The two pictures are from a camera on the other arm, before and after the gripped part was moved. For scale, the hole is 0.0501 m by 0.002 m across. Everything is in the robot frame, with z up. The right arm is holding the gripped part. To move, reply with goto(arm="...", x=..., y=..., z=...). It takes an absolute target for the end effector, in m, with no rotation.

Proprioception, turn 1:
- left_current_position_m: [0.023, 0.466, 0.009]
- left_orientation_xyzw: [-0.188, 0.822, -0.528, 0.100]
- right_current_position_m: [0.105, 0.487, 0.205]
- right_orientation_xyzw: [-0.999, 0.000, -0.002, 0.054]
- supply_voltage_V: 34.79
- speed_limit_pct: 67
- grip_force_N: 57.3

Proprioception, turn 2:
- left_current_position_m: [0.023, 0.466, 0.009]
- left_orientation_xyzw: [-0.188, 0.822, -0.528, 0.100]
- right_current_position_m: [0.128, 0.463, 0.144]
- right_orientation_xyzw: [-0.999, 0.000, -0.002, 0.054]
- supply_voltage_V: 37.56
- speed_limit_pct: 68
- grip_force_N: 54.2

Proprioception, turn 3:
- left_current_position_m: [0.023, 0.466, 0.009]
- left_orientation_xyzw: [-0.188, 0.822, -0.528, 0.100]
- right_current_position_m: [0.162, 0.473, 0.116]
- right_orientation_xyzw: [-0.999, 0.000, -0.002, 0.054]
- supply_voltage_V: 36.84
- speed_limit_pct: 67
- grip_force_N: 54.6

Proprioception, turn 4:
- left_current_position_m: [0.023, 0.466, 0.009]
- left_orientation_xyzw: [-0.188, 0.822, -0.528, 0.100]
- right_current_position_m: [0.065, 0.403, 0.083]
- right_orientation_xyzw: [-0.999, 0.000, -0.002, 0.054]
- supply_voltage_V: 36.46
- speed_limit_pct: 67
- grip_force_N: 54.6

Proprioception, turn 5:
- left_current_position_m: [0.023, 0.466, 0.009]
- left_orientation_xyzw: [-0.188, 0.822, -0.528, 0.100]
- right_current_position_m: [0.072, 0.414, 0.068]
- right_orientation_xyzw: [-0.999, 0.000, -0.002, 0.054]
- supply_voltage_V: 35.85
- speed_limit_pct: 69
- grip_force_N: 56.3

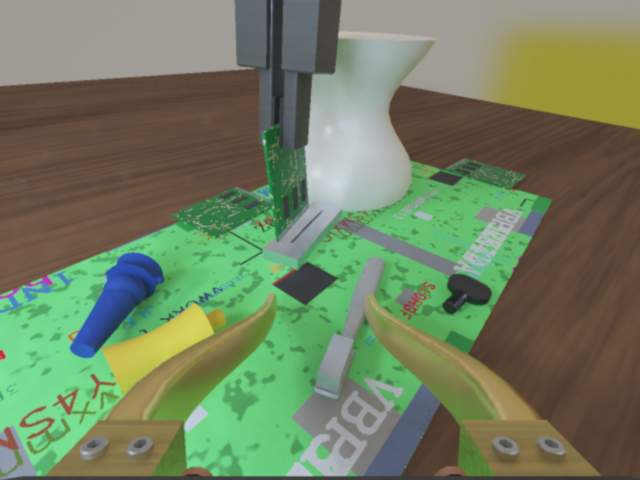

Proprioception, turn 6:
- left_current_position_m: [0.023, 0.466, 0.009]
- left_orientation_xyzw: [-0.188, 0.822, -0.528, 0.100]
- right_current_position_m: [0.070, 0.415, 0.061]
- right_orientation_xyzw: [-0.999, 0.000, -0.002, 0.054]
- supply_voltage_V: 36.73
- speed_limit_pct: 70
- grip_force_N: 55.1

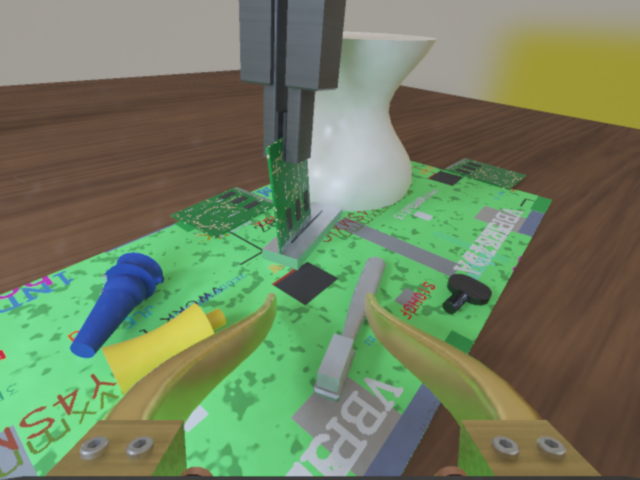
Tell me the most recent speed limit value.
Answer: 70%
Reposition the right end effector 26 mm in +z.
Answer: goto(arm="right", x=0.070, y=0.415, z=0.087)
